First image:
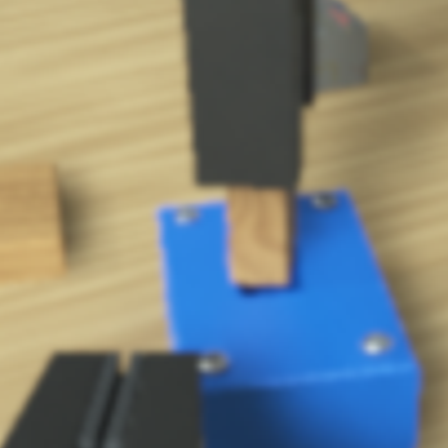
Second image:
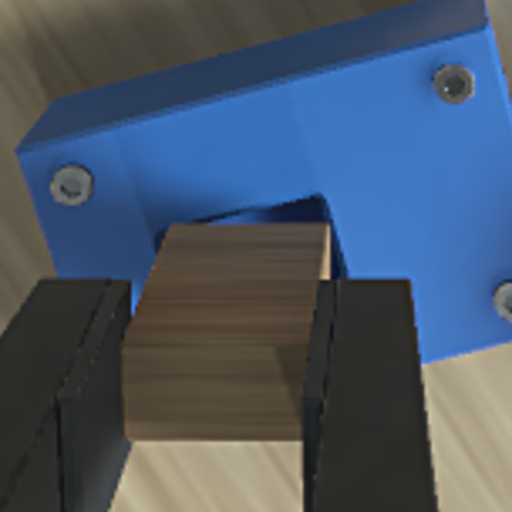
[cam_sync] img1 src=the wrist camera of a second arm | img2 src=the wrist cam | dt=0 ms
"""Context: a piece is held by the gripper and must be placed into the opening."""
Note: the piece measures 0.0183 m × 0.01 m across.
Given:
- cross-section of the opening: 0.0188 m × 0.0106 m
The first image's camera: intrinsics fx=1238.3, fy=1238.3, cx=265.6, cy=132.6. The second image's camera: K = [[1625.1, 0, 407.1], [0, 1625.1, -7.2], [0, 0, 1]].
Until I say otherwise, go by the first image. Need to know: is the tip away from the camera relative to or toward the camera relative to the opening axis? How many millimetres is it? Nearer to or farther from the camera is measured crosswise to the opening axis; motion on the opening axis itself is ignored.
0.0 mm
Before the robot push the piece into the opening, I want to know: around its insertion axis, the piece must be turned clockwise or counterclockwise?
Counterclockwise
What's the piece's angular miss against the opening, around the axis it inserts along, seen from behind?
15 degrees clockwise
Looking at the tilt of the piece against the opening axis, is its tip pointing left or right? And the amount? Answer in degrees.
0°
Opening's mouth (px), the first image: [265, 260]
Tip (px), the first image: [264, 255]
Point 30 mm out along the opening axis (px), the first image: [260, 112]
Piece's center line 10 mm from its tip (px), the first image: [263, 207]
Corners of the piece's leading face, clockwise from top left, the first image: [244, 226], [297, 228], [287, 286], [229, 283]
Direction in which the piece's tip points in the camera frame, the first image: [0.03, 0.88, 0.48]
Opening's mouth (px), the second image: [251, 259]
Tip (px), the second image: [250, 264]
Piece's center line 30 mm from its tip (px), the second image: [220, 379]
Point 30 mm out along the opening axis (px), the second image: [221, 372]
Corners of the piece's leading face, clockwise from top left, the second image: [168, 222], [330, 222], [331, 306], [171, 306]
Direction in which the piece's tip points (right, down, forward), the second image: [0.00, -0.20, 0.98]
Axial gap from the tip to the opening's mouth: 1.2 mm
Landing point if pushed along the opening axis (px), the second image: [251, 260]
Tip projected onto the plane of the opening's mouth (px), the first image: [265, 260]
